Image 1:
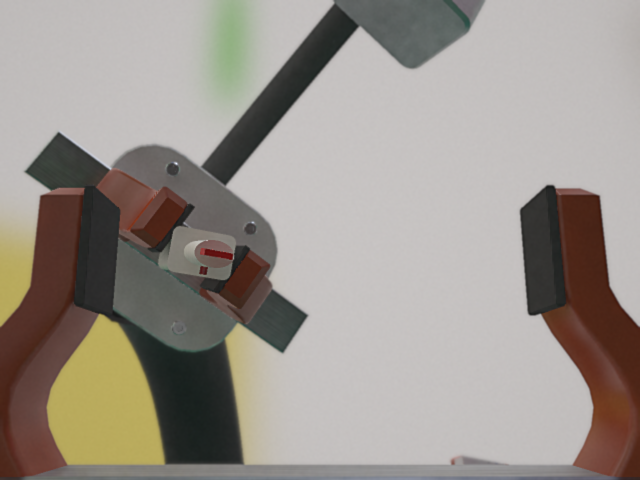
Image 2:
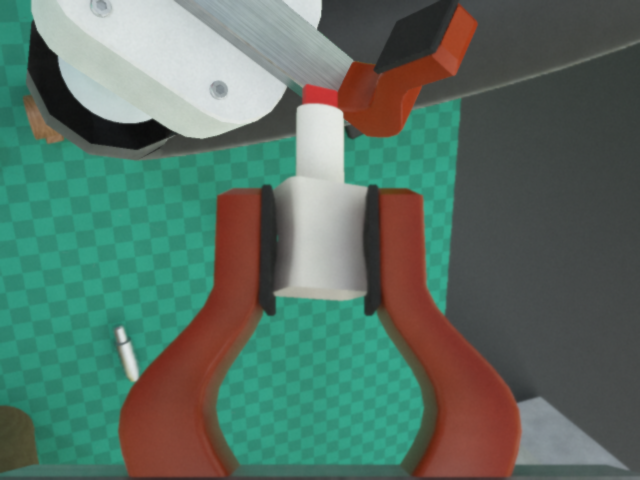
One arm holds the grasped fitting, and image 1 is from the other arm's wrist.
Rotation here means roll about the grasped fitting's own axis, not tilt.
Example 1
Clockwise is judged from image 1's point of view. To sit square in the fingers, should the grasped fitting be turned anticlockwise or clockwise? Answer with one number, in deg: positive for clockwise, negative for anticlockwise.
26
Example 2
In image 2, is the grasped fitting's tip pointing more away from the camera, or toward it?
away
